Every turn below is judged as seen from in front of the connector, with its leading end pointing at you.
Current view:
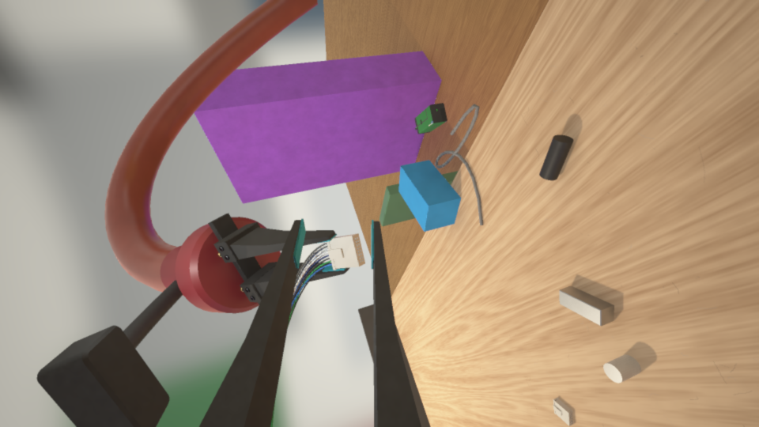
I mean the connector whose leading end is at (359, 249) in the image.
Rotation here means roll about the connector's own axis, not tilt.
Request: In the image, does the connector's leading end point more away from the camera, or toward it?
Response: toward
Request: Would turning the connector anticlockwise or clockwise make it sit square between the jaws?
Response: anticlockwise
